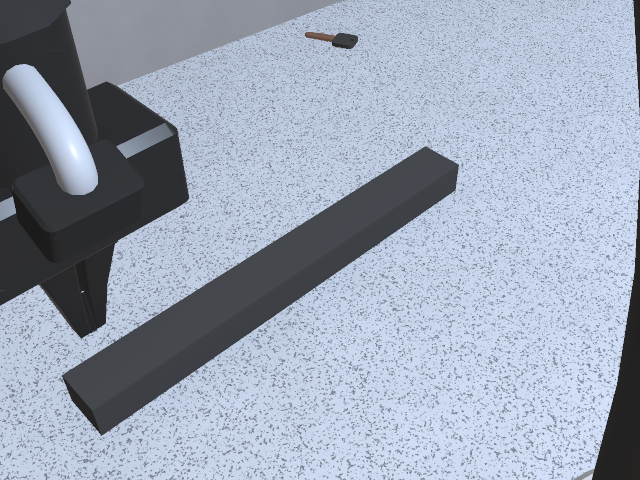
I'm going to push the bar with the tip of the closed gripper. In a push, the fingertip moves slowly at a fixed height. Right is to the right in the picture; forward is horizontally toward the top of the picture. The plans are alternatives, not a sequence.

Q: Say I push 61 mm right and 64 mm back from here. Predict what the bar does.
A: It slides, and turns counterclockwise by about 25° (seen from above).

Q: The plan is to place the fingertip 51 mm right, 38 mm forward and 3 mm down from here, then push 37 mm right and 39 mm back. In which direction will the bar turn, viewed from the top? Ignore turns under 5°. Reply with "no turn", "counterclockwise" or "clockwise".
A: counterclockwise

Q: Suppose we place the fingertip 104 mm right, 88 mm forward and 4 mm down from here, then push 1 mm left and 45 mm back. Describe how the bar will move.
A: It slides along with almost no turn.

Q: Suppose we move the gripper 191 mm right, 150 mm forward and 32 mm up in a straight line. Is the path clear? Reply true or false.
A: true

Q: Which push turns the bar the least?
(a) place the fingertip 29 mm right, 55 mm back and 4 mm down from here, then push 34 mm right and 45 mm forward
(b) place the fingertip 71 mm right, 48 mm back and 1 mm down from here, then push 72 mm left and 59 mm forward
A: (a)

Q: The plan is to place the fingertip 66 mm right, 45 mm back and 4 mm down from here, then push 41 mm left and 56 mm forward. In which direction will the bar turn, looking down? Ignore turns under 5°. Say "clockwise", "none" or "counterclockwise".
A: clockwise

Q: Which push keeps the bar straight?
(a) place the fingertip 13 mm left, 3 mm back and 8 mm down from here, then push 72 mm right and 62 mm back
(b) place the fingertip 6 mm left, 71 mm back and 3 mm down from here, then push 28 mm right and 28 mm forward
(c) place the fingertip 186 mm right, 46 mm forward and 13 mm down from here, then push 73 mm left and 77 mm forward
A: (b)
